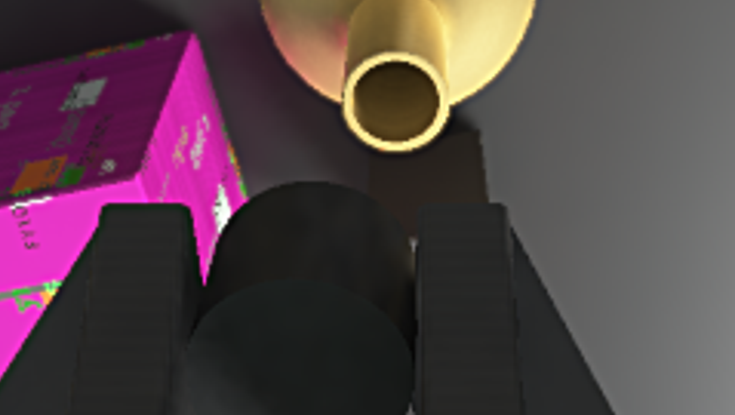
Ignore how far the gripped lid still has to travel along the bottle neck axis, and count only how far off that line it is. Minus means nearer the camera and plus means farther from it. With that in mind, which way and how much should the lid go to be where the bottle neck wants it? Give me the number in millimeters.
-2.1 mm
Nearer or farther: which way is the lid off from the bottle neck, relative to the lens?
Farther
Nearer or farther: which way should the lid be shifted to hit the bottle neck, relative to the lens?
Nearer
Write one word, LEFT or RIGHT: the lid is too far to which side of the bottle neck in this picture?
LEFT
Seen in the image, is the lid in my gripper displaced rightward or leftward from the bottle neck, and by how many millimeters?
Leftward, 6.0 mm
